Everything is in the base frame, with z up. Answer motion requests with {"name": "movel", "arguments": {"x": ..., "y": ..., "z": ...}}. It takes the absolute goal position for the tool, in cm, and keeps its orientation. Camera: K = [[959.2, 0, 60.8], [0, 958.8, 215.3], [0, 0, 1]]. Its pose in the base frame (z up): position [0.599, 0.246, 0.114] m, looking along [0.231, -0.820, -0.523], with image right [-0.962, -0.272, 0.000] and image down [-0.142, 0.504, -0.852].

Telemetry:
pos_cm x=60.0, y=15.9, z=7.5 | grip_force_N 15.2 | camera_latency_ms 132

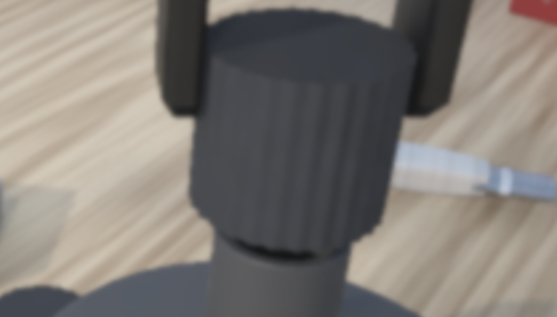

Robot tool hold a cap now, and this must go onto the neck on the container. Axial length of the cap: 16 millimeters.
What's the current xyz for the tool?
x=60.0, y=15.9, z=7.5
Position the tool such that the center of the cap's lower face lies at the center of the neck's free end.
{"name": "movel", "arguments": {"x": 60.0, "y": 15.9, "z": 7.1}}
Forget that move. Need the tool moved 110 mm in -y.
{"name": "movel", "arguments": {"x": 60.0, "y": 4.9, "z": 7.5}}
